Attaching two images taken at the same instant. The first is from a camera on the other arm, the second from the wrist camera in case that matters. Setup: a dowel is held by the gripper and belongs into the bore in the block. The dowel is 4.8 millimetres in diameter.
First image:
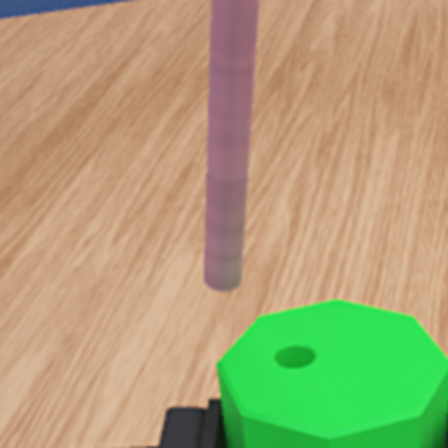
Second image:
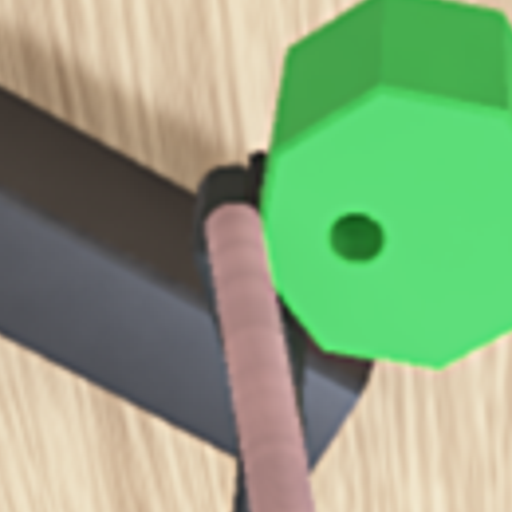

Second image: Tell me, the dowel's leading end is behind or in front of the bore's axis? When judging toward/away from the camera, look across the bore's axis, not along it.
In front
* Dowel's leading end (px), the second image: (234,227)
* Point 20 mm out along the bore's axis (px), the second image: (348,363)
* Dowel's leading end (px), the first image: (222,279)
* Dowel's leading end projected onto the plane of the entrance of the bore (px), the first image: (227,325)

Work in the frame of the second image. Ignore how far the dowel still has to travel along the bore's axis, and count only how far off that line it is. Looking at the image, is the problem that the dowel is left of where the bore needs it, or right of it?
It's left of it.
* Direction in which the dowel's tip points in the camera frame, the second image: [-0.16, -0.76, 0.63]
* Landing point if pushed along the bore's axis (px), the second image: (239,187)
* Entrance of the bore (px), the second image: (356,239)

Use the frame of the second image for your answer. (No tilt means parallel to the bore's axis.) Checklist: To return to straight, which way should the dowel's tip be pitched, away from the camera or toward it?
The tip should be pitched 5° away from the camera.
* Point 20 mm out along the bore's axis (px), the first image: (285,209)
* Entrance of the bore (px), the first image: (294,355)

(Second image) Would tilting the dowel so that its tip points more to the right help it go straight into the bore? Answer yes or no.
yes
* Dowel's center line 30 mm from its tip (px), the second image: (275,464)

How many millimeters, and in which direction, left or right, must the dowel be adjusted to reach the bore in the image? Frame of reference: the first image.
8.1 mm, right

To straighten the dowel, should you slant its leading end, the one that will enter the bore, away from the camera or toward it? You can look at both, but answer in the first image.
toward

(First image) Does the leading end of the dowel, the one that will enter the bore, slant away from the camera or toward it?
away
